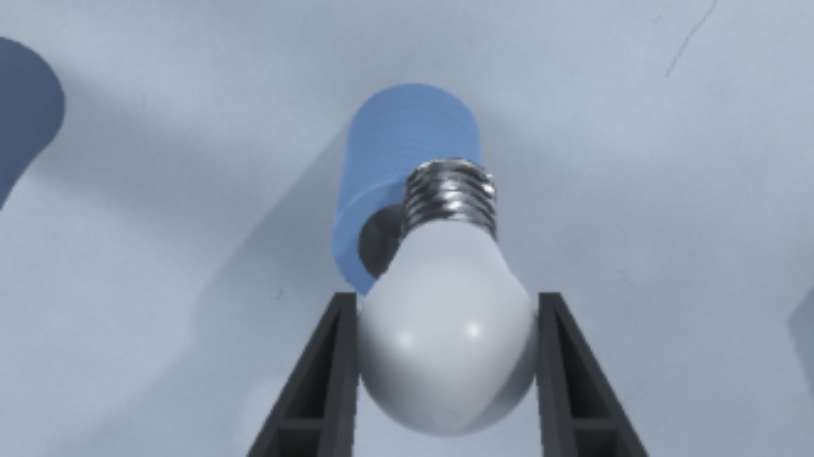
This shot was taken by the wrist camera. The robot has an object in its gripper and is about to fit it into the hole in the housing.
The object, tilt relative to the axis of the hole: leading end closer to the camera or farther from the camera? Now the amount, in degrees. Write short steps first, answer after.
If it were straight, the object would be seen about 30° from end-on
It's seen about 42° from end-on
Its tail end leans 42 - 30 = 12° farther from the camera, so its leading end points closer to the camera
Answer: closer, 12°
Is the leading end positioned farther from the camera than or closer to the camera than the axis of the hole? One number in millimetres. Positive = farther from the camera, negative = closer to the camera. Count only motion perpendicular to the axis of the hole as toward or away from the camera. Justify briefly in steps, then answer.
Leading end at x=449, y=190, hole at x=408, y=246
Gap along the axis ≈ 1.4 mm
Pushed straight in, it lands at x=449, y=185
Its miss has a component of 62.4 px closer to the camera
Scale that way ≈ 5.76 px/mm
Offset = 62.4 / 5.76 = 10.8 mm
Answer: -10.8
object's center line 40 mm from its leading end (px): x=446, y=410
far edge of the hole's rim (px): x=407, y=289
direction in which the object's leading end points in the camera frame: [0.01, -0.58, 0.82]
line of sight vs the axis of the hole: 33°
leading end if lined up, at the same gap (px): x=408, y=251
